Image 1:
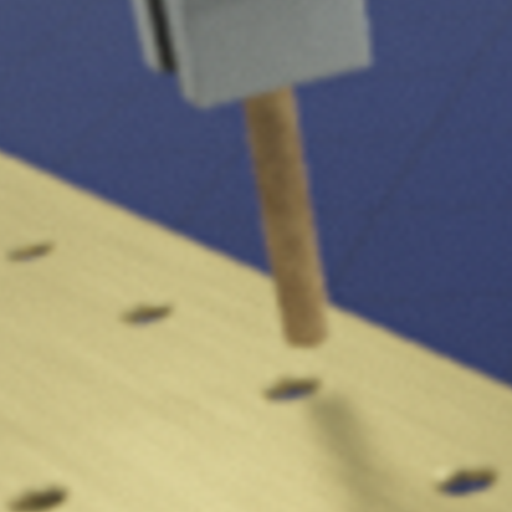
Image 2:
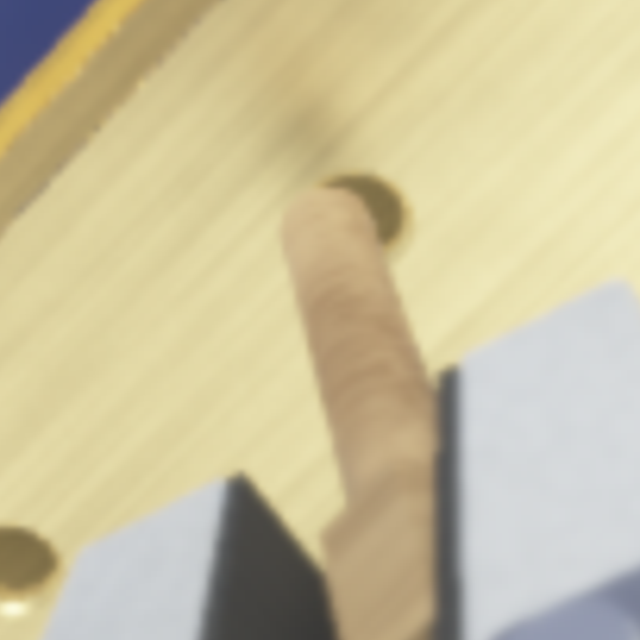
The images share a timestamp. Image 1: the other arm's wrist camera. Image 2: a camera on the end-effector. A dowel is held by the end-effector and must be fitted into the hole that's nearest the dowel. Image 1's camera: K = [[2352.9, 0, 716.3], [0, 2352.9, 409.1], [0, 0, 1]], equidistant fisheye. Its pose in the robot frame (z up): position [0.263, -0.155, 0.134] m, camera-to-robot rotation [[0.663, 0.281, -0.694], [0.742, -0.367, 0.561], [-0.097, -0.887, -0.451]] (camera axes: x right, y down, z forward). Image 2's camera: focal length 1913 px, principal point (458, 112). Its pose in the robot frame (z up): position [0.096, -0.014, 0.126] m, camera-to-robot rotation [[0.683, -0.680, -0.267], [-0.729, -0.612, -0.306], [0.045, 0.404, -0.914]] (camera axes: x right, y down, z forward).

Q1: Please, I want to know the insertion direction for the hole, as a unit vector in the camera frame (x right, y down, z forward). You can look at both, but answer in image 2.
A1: [-0.04, -0.40, 0.91]

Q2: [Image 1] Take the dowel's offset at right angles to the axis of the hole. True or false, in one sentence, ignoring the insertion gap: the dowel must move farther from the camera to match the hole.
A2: False, it must not move farther from the camera.

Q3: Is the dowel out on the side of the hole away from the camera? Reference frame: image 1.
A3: Yes

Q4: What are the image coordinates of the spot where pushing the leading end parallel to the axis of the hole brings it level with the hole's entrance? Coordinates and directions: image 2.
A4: (327, 188)

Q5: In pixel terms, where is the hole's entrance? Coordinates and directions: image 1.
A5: (290, 387)

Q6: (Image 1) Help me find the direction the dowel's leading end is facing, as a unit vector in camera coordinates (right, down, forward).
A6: [0.04, 0.81, 0.58]

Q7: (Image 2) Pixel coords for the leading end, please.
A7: (325, 229)

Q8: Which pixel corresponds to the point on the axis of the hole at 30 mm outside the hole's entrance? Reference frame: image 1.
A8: (240, 127)

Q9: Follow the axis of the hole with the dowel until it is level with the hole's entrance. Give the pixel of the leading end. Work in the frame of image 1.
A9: (315, 379)

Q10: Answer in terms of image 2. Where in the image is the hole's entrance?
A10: (355, 224)

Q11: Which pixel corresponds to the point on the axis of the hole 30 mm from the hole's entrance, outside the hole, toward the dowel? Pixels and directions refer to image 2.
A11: (352, 539)

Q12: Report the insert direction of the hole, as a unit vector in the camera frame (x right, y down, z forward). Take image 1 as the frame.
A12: [0.10, 0.89, 0.45]

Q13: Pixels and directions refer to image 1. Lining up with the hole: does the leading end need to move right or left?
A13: Left

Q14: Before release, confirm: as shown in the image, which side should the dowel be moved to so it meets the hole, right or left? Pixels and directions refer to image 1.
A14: Left

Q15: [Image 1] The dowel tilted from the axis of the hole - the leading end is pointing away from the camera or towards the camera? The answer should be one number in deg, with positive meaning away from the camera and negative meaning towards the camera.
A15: 9

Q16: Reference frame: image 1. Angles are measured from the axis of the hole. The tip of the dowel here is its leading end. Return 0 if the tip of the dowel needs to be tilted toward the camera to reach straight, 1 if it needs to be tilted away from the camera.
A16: 0

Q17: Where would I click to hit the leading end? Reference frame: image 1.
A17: (306, 336)

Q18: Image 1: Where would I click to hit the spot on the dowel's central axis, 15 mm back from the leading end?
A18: (286, 215)

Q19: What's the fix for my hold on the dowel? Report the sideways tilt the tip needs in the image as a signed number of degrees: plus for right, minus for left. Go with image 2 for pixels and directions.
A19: 8°

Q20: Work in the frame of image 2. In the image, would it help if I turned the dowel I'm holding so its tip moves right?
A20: Yes
